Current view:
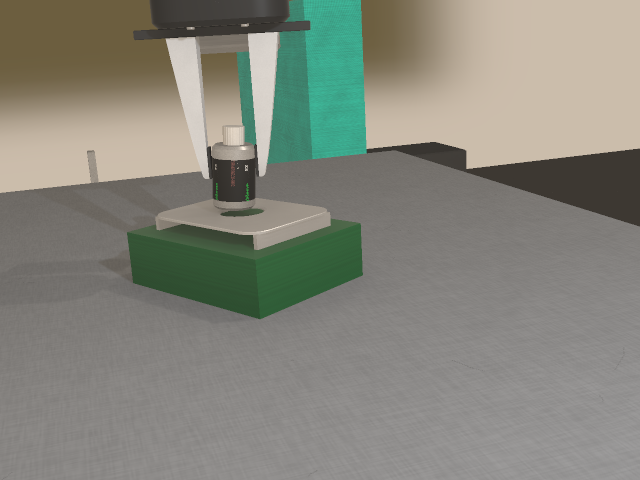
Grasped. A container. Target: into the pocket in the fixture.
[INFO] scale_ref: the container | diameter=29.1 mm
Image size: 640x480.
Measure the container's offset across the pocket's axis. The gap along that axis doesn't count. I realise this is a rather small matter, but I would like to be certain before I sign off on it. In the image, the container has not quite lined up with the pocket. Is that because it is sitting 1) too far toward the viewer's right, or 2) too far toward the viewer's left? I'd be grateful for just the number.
2
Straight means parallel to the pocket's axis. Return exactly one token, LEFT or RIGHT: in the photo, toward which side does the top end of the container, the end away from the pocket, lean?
RIGHT
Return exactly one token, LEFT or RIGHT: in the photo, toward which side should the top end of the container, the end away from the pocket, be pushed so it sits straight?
LEFT
